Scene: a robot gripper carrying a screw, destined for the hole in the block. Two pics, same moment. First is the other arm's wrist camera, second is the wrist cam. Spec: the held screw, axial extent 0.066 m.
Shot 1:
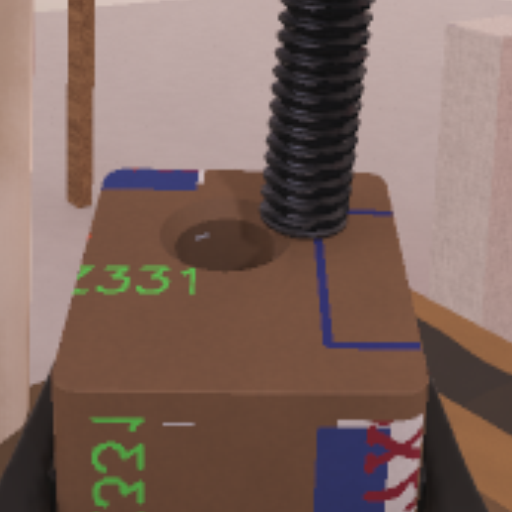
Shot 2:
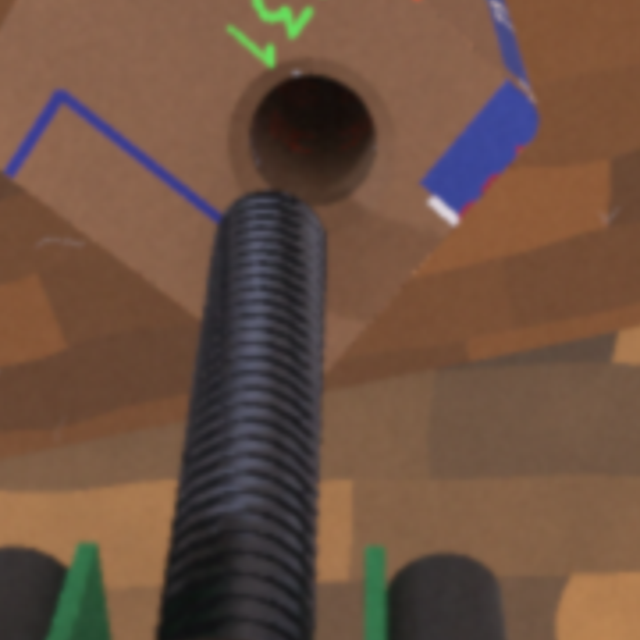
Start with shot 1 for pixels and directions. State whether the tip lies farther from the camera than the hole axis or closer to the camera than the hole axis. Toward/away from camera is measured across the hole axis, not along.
Farther
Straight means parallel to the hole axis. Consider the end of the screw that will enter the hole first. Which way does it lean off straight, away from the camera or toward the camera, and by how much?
Toward the camera, 4°
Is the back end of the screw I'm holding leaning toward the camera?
No.
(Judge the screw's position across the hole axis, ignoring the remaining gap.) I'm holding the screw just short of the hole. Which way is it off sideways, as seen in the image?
Right.
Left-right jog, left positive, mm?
8 mm
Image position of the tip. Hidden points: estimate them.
[303, 219]
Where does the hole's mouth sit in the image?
[226, 232]
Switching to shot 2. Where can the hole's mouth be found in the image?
[312, 148]
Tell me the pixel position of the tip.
[271, 240]
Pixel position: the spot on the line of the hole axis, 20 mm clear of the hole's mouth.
[302, 240]
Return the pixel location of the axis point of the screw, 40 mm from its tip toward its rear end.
[245, 529]
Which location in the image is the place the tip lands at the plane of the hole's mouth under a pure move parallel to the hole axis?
[271, 238]
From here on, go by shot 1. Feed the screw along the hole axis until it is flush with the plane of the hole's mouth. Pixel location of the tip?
[302, 223]
